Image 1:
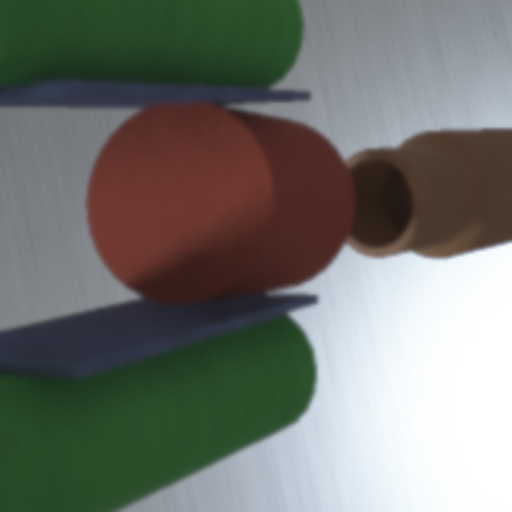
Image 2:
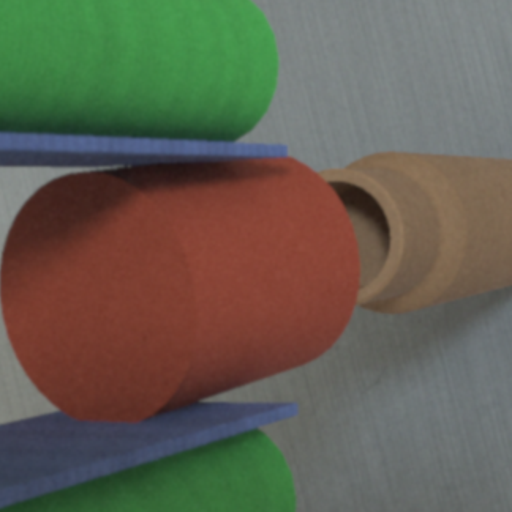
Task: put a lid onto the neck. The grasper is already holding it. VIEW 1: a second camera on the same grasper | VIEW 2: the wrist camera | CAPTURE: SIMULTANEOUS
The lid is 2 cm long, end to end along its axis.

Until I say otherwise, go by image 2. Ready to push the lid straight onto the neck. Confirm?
Not yet. Swing the lid's rear end 4° toward the top of the picture and 13° to the near side, pivoting on its leading end. Move the lid 0.13 cm toward the top of the picture and 0.11 cm to the far side. Then slide it straight on.
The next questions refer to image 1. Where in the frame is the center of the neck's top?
(374, 203)
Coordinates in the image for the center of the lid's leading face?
(274, 203)
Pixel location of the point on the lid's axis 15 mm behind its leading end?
(206, 201)
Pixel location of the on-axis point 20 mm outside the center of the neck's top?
(270, 217)
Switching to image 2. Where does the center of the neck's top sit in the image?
(336, 238)
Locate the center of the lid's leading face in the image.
(269, 260)
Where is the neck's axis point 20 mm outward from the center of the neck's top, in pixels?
(244, 246)
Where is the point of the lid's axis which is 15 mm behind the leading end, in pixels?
(145, 288)
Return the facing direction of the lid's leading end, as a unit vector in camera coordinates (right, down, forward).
[0.43, -0.10, 0.90]
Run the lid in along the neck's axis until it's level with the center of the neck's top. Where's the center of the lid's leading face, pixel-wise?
(348, 250)
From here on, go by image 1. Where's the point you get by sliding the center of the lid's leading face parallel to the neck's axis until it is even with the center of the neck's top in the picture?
(365, 193)
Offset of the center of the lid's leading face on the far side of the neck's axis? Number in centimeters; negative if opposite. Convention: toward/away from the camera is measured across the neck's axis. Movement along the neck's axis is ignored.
0.10
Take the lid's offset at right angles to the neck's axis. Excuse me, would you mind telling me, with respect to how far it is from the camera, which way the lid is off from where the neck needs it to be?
Too far from the camera
